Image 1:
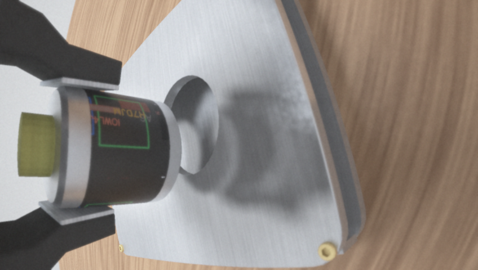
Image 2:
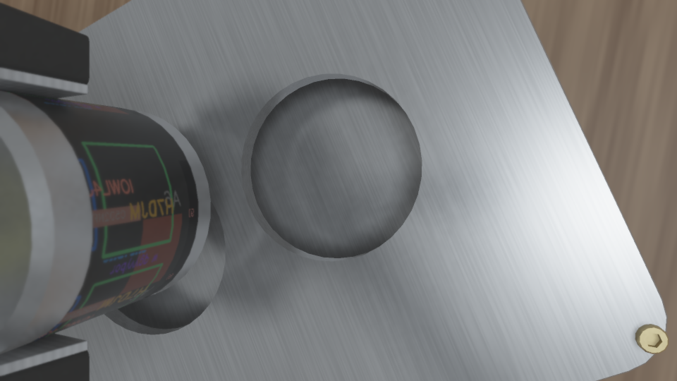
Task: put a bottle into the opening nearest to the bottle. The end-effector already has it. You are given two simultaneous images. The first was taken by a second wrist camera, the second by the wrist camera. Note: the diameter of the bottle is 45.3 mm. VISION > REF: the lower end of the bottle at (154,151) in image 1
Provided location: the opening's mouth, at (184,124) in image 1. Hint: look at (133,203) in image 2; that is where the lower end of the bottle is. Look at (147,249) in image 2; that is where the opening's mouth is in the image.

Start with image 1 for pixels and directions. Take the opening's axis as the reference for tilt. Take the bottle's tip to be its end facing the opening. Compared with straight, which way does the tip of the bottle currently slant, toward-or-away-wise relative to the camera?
Away from the camera

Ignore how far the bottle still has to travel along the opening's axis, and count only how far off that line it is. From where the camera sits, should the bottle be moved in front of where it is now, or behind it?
in front

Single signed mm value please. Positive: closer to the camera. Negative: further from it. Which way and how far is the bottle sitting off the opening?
-6.1

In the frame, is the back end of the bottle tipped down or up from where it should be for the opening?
up

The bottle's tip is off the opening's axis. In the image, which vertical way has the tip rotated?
Down
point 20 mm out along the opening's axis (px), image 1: (146,122)
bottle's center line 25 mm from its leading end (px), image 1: (103,149)
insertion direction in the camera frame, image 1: [0.68, 0.02, 0.73]
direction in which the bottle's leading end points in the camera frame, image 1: [0.64, 0.07, 0.76]
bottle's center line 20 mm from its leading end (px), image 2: (69,210)
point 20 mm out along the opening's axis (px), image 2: (95,258)
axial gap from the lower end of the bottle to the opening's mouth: 12.6 mm
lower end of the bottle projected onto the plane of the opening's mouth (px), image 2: (163,202)
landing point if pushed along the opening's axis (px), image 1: (176,151)

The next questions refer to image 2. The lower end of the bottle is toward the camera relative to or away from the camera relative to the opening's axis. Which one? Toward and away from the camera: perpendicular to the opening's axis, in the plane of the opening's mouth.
toward

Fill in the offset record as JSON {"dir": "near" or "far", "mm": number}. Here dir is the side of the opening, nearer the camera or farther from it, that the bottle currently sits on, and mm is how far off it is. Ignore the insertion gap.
{"dir": "near", "mm": 6.4}
